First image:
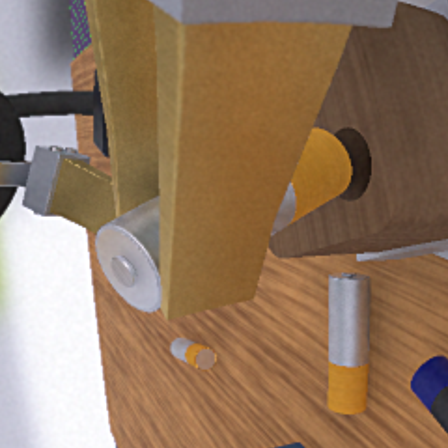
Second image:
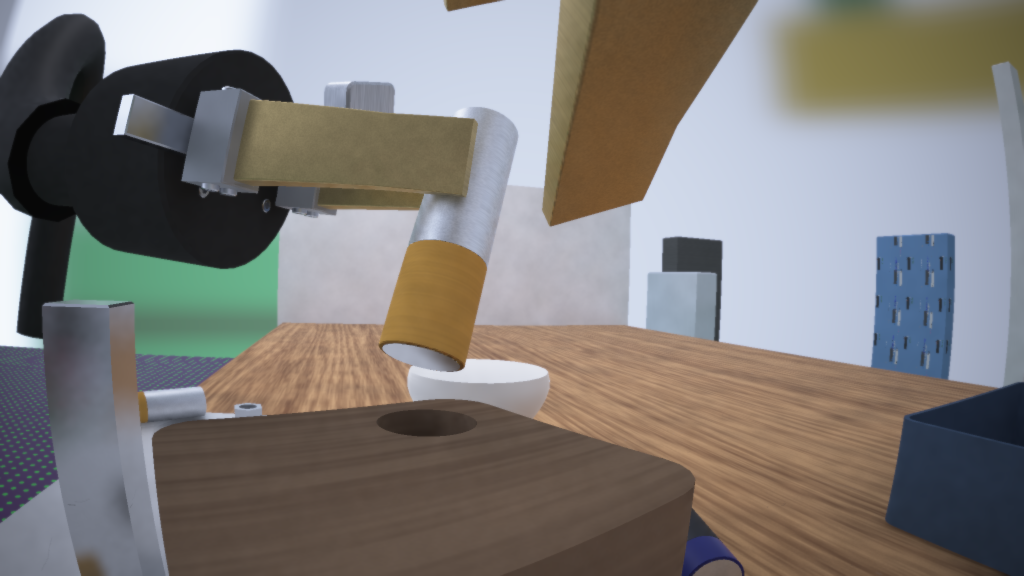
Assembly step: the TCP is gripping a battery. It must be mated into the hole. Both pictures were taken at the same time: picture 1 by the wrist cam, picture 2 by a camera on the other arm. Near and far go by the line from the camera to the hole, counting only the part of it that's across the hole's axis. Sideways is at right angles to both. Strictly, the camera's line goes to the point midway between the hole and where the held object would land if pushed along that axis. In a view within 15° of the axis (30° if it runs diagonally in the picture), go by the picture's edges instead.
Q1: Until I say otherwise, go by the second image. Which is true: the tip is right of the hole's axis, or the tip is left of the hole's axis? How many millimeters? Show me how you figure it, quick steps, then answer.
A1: Tip at (420, 358), hole at (426, 421)
Gap along the axis ≈ 13.9 mm
Pushed straight in, it lands at (420, 415)
Its miss has a component of 6.1 px left
Scale that way ≈ 4.26 px/mm
Offset = 6.1 / 4.26 = 1.4 mm
Answer: Left, 1.4 mm
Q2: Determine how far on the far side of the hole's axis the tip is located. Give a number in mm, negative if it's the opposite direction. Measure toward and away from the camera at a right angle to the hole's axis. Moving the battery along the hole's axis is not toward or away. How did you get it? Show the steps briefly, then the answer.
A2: The second image: tip at (420, 358), hole at (426, 421)
The first image: tip at (320, 162), hole at (347, 164)
Let g be the gap along the axis, d the offset away from the second image's camera, and s the offset to the right in the second image
s ≈ -1.4 mm
In the second image it looks 14.9 mm out along the axis: 0.96 g + 0.27 d = 14.9
In the first image it looks 7.6 mm out along the axis: 0.8 g - 0.59 d + 0.12 s = 7.6
Solving: g = 13.9 mm, d = 5.7 mm
Answer: 5.7
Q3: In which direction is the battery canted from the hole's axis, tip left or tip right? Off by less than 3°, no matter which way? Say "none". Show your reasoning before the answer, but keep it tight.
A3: Tip at (420, 358)
50 mm back along its center line: (467, 184)
If it were straight, that would be at (428, 147)
The difference has a component of 44.1 px right
At about 3.91 px/mm, that's 44.1 / 3.91 = 11.3 mm
Its tail end leans asin(11.3 / 50) = 13° that way, so its tip points left
Answer: Left
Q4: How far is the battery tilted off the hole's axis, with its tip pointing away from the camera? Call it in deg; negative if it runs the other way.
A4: -23
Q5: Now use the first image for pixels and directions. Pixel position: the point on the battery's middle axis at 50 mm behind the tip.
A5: (194, 229)
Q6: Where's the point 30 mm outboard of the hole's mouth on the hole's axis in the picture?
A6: (259, 162)
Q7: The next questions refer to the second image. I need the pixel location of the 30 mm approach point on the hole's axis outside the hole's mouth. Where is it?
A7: (428, 290)
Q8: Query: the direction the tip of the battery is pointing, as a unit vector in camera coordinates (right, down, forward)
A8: [-0.19, 0.90, -0.40]
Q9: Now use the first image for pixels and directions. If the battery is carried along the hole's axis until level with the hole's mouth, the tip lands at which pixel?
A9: (359, 164)
